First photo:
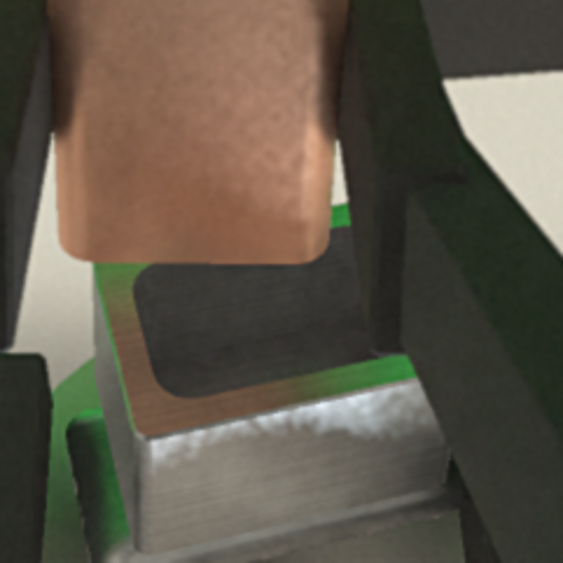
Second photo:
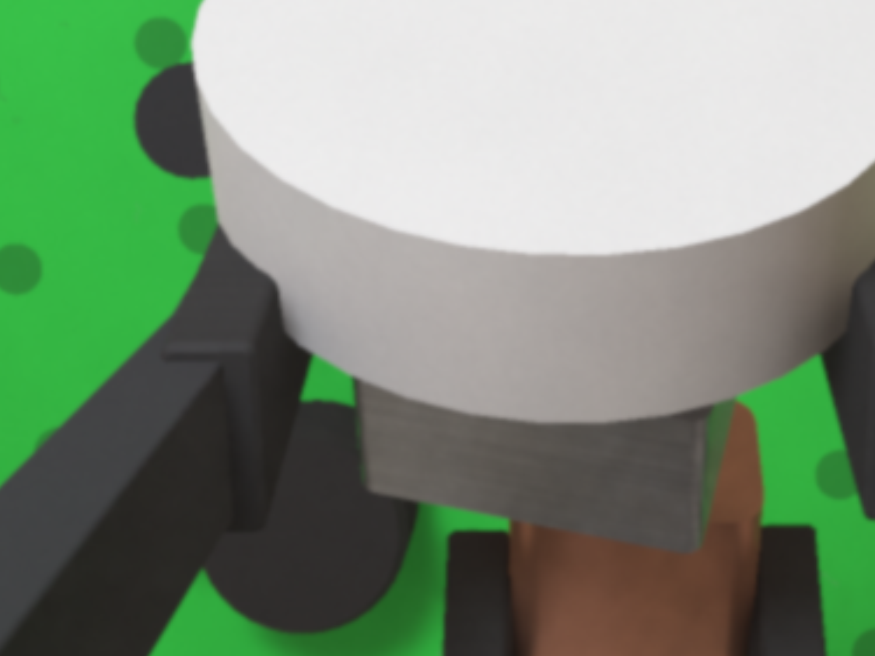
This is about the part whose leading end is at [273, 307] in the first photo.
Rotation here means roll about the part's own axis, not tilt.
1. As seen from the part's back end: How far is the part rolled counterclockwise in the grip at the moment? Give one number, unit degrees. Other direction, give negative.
-14.5
